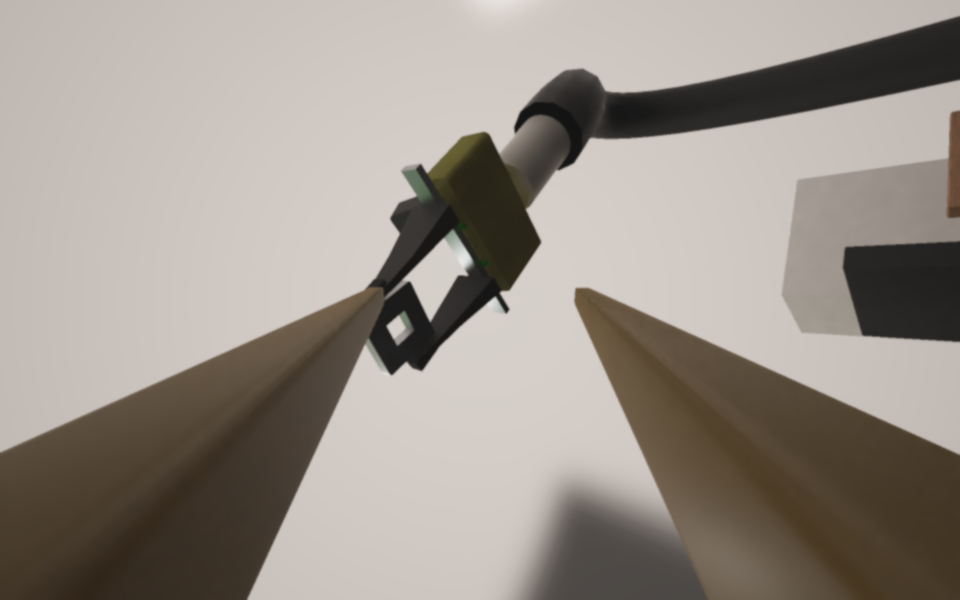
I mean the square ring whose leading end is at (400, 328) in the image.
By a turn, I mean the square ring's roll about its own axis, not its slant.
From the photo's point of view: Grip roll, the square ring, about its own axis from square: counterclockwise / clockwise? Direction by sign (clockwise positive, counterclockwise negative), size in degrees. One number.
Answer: +12
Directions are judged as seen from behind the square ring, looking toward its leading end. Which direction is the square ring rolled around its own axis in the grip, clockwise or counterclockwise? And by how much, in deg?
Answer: 12 degrees counterclockwise
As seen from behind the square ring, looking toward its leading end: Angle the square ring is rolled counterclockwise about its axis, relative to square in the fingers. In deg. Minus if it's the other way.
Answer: +12
